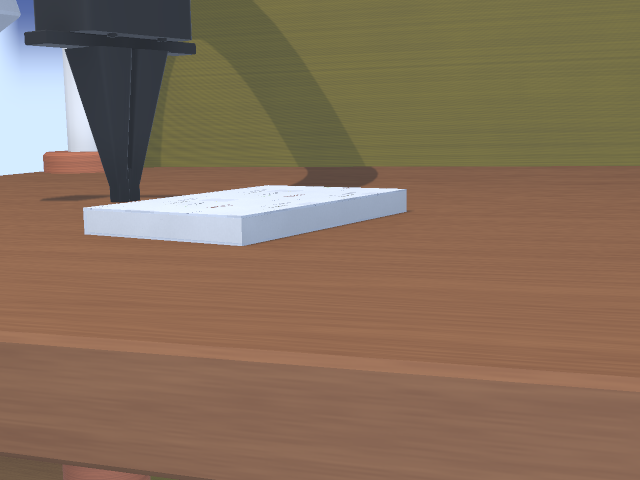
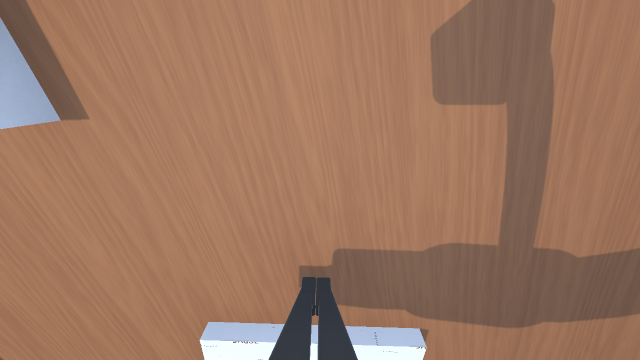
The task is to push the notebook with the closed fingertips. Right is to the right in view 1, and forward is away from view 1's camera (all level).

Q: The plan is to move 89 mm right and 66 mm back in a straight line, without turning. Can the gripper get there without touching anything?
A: No.
